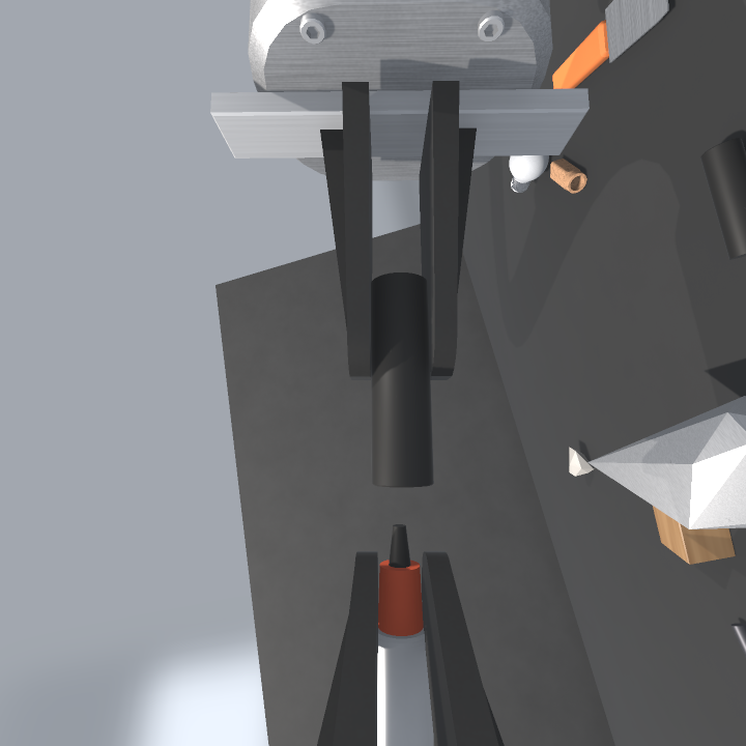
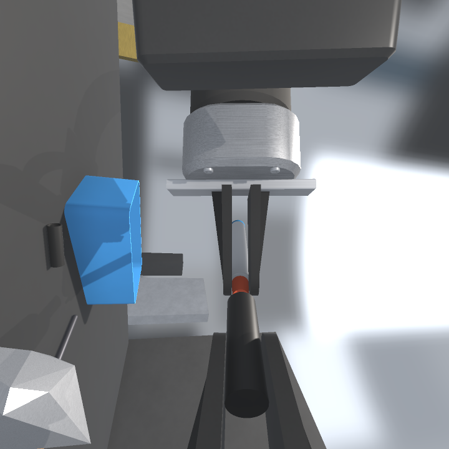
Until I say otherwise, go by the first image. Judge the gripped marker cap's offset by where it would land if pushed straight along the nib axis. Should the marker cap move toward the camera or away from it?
away
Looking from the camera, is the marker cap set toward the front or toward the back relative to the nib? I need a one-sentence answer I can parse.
It is set toward the front.
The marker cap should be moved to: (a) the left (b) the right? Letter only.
a
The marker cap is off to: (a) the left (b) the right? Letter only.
b
